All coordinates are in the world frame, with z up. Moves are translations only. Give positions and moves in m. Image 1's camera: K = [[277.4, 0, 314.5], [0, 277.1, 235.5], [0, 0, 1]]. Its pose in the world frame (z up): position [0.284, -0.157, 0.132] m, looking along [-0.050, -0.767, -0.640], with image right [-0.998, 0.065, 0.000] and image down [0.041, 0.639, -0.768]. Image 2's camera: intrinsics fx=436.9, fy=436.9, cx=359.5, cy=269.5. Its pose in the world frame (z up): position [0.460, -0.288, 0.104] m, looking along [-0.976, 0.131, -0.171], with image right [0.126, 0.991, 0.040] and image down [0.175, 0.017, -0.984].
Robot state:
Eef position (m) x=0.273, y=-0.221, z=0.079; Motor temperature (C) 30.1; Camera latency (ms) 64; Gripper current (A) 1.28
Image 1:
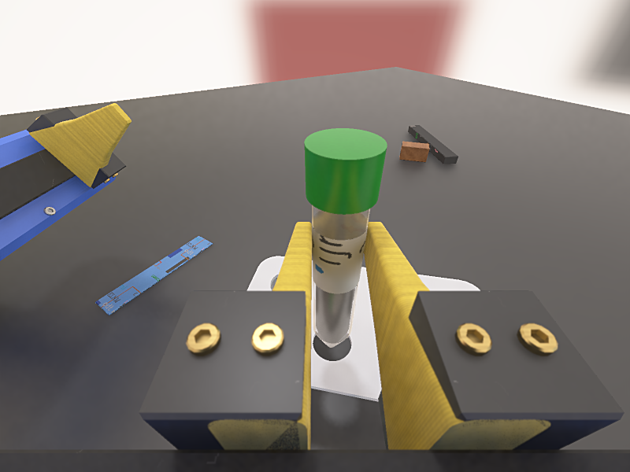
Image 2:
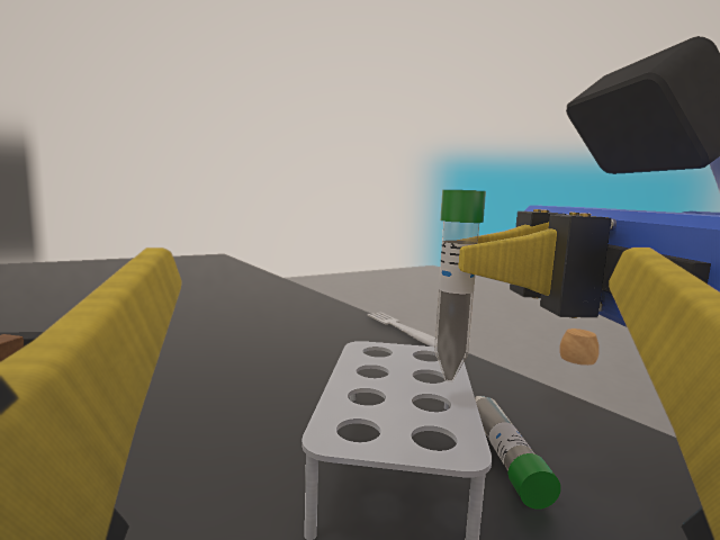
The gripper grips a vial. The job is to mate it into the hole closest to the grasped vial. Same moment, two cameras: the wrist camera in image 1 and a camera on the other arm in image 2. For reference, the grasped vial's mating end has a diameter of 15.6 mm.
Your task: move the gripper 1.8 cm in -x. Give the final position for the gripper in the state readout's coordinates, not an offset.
x=0.255, y=-0.221, z=0.079

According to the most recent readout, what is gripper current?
1.28 A

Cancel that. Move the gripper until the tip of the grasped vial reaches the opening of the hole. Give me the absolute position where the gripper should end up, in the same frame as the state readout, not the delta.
x=0.271, y=-0.228, z=0.067
